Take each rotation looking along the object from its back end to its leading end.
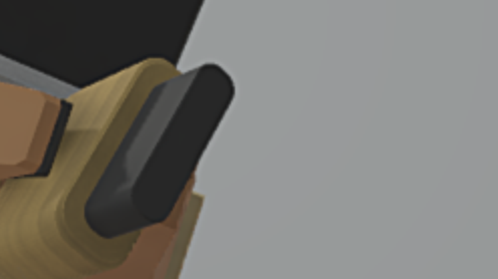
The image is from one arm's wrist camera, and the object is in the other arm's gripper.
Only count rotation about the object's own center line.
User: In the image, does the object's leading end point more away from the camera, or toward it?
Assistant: Toward
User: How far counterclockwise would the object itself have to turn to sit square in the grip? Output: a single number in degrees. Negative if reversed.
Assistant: -17
